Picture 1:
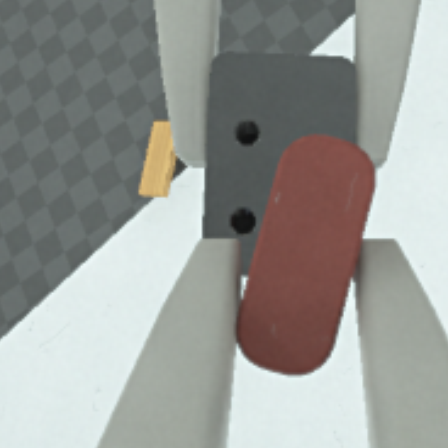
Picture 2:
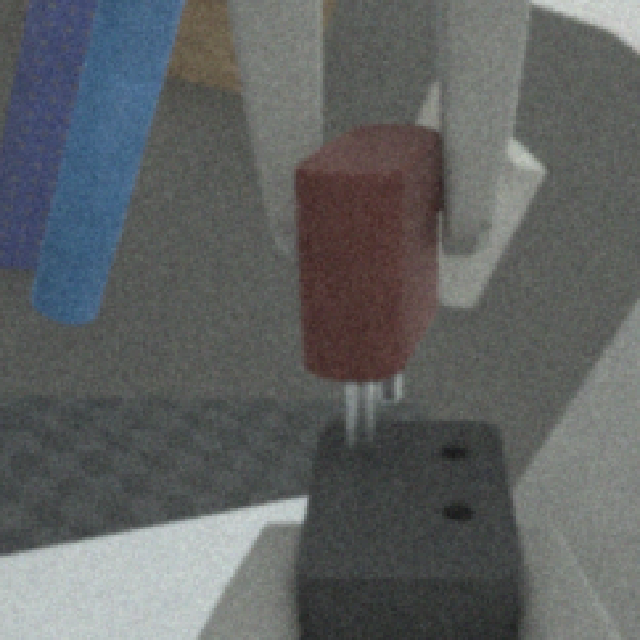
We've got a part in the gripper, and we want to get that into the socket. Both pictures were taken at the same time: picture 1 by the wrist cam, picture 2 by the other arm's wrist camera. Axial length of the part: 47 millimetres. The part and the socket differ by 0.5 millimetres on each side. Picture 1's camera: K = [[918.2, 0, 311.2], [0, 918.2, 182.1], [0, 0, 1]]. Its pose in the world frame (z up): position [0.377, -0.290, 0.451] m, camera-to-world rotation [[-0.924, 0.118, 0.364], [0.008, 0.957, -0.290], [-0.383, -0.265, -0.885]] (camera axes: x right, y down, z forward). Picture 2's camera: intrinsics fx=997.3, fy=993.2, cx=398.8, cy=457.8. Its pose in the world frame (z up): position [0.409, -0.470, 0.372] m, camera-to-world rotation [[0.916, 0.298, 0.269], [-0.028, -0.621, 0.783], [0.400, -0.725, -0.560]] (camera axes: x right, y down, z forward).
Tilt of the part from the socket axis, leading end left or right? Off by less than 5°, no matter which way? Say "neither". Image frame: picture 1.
neither

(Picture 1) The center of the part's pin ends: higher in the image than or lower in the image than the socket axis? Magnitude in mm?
lower, 18.5 mm

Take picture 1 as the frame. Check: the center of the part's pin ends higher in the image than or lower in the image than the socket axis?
lower

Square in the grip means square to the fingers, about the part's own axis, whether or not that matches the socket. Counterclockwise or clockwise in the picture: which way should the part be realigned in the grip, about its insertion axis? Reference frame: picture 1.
counterclockwise

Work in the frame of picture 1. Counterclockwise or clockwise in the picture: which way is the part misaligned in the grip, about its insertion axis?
clockwise

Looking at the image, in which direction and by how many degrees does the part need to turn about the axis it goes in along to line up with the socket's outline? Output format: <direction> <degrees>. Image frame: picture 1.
counterclockwise 13

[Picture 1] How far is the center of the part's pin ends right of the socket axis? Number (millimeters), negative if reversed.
12.5

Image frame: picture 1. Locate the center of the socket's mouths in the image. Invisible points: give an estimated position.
(245,176)

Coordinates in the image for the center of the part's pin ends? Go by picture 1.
(304,264)

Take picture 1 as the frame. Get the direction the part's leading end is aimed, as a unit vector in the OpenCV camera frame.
[-0.01, 0.12, 0.99]

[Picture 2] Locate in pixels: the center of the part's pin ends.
(375,421)

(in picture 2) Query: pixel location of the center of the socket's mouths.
(455,479)

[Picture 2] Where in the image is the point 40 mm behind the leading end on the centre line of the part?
(373,191)

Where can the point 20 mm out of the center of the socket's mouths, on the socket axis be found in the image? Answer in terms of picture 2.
(458,364)

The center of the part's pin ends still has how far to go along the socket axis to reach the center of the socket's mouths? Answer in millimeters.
1.3 mm

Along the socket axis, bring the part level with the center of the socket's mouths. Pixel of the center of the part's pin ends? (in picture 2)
(376,427)

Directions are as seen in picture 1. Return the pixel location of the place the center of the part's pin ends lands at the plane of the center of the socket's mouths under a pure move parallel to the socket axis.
(304,264)
